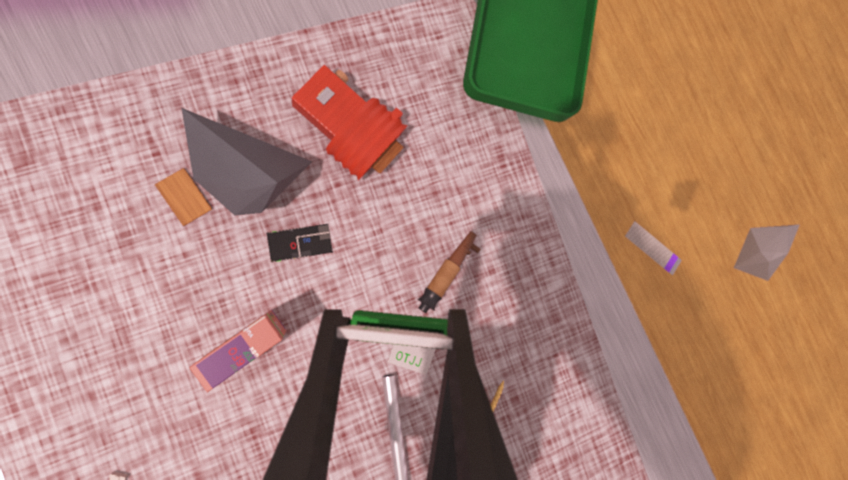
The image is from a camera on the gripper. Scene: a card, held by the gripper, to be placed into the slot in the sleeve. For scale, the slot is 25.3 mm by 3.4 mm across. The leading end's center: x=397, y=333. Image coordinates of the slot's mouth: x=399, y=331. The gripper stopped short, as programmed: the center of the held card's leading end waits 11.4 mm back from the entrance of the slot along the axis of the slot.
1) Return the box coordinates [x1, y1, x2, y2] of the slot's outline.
[355, 321, 444, 341]
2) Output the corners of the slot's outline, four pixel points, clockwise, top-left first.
x=356, y=321, x=444, y=329, x=442, y=341, x=355, y=332
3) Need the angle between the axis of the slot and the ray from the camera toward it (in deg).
2.2
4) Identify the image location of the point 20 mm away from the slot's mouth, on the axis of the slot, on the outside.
x=399, y=334
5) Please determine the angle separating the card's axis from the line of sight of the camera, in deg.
2.1
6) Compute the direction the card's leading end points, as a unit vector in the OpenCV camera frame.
[-0.04, 0.16, 0.99]
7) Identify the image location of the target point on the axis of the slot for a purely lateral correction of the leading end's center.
x=399, y=332
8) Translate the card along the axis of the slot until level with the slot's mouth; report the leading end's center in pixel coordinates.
x=397, y=331
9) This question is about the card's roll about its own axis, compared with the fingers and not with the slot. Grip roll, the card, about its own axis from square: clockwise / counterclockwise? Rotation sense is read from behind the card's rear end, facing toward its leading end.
Clockwise
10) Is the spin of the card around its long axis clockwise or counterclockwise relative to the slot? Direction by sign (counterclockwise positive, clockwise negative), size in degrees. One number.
0.0
